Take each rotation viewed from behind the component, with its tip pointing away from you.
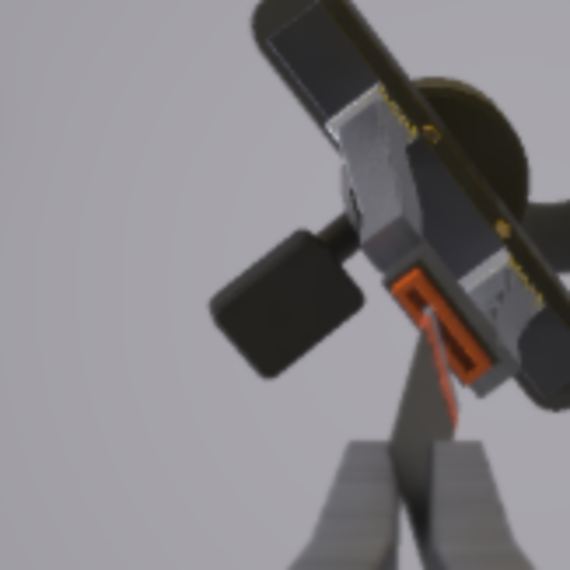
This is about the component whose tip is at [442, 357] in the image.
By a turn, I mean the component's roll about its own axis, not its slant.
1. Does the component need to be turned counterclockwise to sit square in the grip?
no
